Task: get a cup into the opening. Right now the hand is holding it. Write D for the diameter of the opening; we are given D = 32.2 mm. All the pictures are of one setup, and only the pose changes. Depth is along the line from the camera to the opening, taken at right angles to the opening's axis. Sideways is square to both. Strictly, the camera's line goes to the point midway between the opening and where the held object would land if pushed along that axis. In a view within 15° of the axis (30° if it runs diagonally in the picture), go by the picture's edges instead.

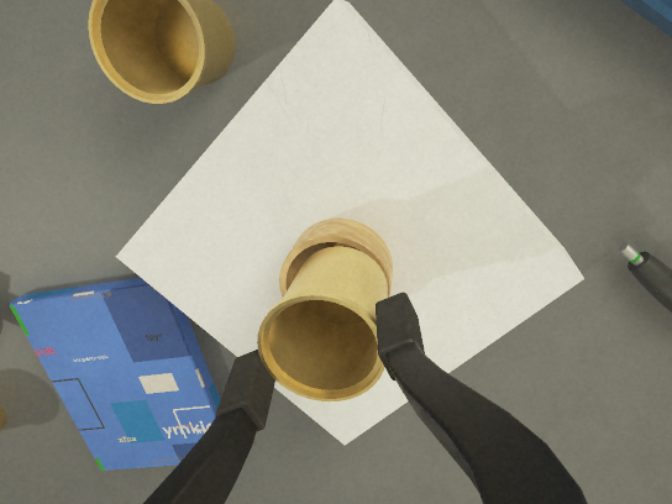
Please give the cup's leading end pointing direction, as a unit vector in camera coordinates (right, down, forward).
[0.11, -0.48, 0.87]
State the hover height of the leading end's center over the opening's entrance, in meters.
0.002 m

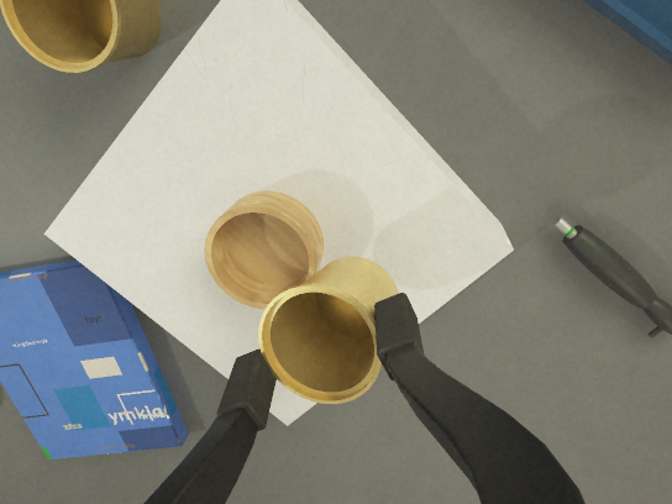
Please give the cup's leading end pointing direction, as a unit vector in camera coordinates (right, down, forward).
[0.26, -0.33, 0.91]
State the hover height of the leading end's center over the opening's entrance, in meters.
0.003 m

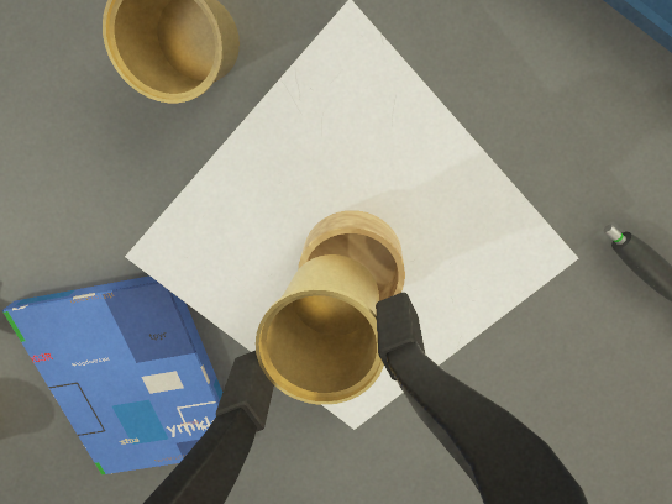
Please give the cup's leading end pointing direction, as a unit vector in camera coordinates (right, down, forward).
[0.04, -0.37, 0.93]
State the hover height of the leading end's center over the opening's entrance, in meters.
0.010 m

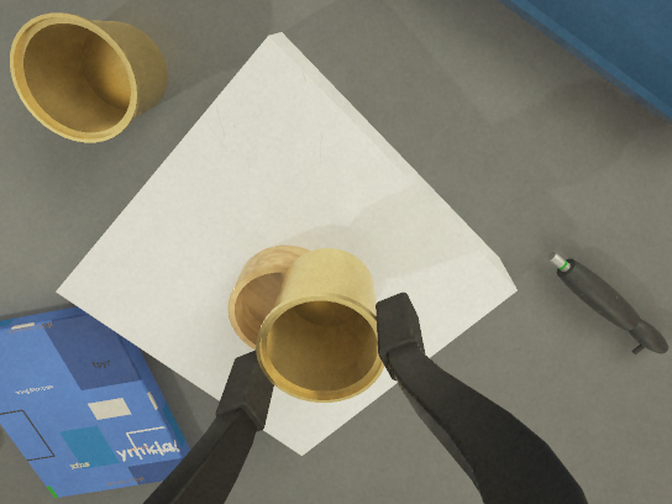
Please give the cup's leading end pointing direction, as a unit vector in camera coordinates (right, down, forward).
[-0.02, -0.47, 0.88]
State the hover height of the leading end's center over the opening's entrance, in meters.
0.002 m

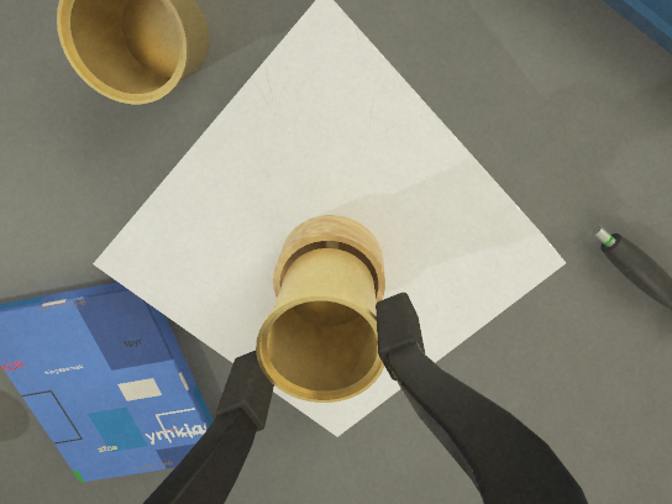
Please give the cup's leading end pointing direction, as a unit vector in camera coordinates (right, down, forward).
[-0.02, -0.47, 0.88]
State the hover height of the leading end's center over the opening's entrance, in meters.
0.002 m
